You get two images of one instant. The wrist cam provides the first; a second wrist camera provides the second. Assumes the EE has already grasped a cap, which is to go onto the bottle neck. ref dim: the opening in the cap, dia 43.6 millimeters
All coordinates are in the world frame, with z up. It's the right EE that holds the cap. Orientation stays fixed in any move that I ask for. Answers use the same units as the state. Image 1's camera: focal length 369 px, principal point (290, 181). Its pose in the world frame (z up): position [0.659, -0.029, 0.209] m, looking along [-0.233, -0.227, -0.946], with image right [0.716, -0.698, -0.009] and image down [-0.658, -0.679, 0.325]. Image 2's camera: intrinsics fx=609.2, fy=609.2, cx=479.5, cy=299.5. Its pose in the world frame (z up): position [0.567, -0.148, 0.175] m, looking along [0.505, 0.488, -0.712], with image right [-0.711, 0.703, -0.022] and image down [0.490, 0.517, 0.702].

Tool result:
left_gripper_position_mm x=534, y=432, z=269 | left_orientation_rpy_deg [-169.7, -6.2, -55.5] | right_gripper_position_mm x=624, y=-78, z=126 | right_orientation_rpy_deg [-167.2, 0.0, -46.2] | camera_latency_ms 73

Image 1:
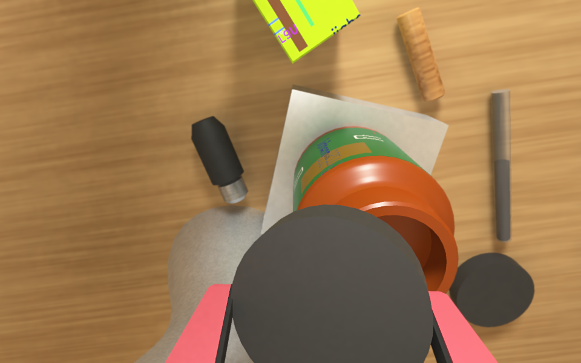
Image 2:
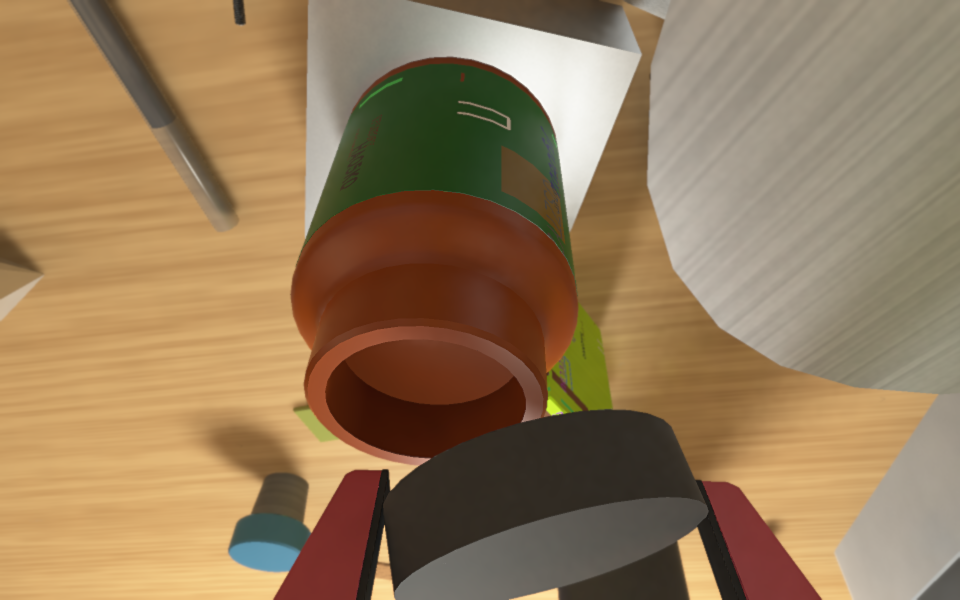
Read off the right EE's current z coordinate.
126 mm
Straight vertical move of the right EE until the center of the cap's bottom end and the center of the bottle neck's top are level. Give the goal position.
x=624, y=-78, z=113
